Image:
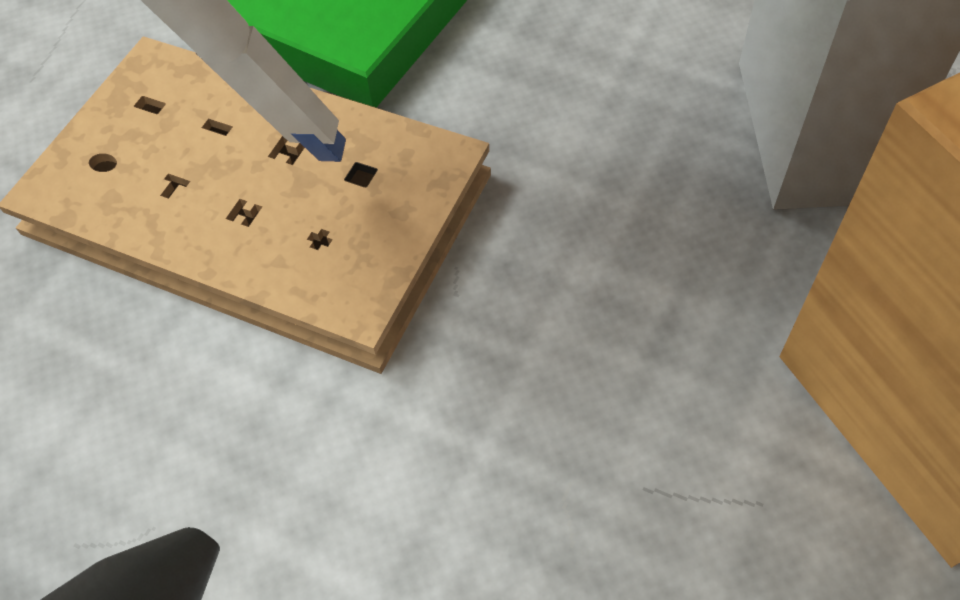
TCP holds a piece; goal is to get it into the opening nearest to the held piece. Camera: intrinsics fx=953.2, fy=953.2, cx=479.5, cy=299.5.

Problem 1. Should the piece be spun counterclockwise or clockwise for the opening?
Clockwise
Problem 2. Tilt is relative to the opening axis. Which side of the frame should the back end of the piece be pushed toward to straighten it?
Right
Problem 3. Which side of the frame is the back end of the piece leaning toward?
Left
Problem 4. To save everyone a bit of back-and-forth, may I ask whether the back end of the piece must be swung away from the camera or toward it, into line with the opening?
Away
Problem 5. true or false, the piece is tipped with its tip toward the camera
false
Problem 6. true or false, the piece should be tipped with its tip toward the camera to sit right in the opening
true
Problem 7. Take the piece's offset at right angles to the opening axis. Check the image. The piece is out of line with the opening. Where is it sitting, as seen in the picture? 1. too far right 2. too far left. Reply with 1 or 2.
2
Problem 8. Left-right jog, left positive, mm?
-3.3 mm
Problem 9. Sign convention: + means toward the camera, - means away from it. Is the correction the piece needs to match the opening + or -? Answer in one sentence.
The correction is -.
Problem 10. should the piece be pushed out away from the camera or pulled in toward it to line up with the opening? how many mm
pushed out away from the camera, 2.8 mm
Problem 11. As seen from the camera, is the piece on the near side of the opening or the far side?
near
